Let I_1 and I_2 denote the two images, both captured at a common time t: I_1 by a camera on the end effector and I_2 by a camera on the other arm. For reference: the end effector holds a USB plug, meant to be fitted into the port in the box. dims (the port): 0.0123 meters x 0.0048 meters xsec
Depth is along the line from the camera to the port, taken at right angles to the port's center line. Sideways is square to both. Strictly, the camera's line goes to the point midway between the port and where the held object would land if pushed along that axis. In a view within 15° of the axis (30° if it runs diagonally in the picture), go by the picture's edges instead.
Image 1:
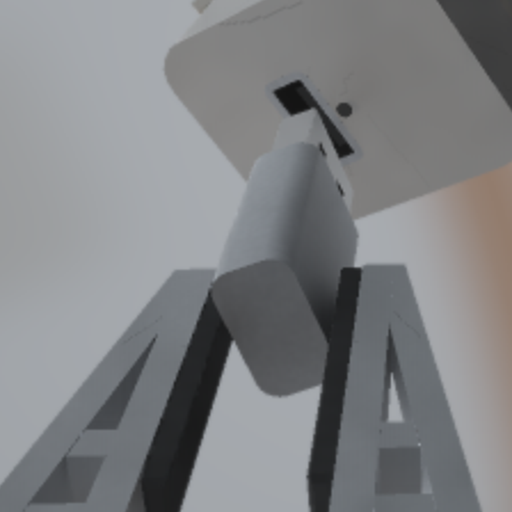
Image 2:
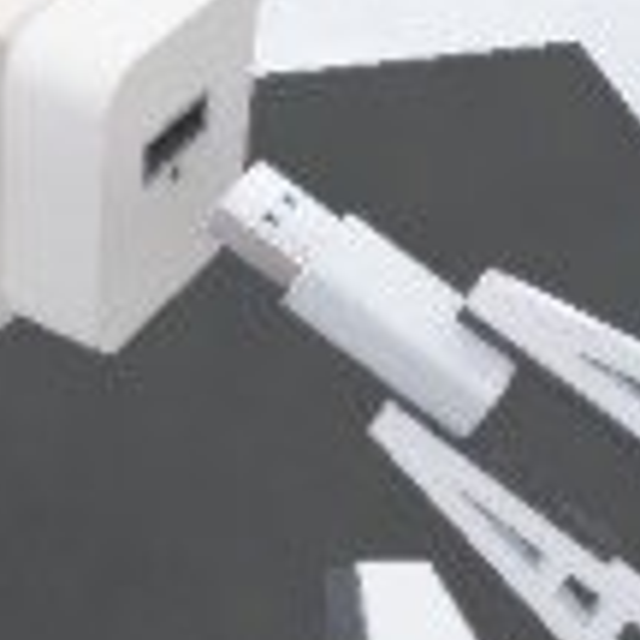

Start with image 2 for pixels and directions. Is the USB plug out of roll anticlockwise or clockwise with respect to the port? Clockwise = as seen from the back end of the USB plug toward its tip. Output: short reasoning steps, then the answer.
Across its tip, its midline runs from (221, 207) to (239, 179)
Matched to the port, that would run from (223, 205) to (237, 180)
So it's rolled about 11° clockwise
Answer: Clockwise
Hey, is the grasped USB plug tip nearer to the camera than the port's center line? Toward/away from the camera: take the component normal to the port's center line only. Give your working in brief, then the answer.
Image 2: tip at (230, 193), port at (176, 135)
Image 1: tip at (318, 156), port at (314, 122)
Let g be the gap along the axis, d the offset away from image 2's camera, and s the offset downward in image 2
s ≈ 3.6 mm
In image 2 it looks 8.1 mm out along the axis: 0.91 g + 0.41 d = 8.1
In image 1 it looks 3.2 mm out along the axis: 0.67 g - 0.68 d - 0.28 s = 3.2
Solving: g = 8.1 mm, d = 1.8 mm
Answer: No
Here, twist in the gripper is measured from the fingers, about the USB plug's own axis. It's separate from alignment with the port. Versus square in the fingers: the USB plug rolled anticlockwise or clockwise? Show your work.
Across its tip, its midline runs from (221, 207) to (239, 179)
Square in the fingers, that would run from (219, 209) to (241, 177)
So it's rolled about 19° anticlockwise
Answer: Anticlockwise
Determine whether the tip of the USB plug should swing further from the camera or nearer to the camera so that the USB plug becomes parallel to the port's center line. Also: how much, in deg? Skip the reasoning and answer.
Further, 16 degrees
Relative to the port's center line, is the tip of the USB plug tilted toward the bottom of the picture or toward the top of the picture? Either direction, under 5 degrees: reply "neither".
Up
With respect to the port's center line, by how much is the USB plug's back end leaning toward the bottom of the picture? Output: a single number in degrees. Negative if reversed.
+14
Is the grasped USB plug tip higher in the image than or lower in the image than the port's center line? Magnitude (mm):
Lower, 3.6 mm
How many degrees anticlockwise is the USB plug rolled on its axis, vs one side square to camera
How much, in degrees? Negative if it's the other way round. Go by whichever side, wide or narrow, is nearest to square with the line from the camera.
+33
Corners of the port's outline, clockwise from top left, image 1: (271, 91), (299, 78), (355, 152), (327, 163)
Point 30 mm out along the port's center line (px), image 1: (211, 284)
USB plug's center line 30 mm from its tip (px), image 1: (285, 287)
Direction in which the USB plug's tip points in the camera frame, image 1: [-0.02, -0.35, 0.94]
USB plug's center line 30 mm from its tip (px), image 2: (443, 353)
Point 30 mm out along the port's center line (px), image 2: (409, 234)
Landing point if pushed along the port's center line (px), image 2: (170, 167)
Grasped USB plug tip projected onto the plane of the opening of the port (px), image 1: (341, 117)
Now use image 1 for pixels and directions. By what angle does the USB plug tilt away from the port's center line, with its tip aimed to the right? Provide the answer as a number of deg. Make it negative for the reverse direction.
-7
